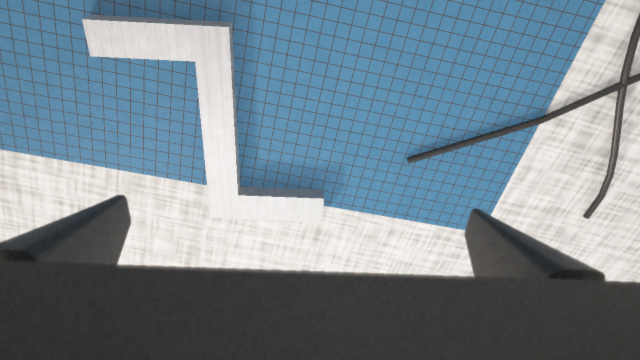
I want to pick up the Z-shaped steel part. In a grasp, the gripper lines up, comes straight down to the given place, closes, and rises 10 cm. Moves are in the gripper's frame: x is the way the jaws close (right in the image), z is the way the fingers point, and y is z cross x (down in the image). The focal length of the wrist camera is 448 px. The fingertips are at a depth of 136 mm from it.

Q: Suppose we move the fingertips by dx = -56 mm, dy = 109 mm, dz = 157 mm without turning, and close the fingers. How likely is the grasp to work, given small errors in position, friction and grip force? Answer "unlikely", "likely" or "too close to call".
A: unlikely

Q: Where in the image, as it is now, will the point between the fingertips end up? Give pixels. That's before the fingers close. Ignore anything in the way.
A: [223, 201]
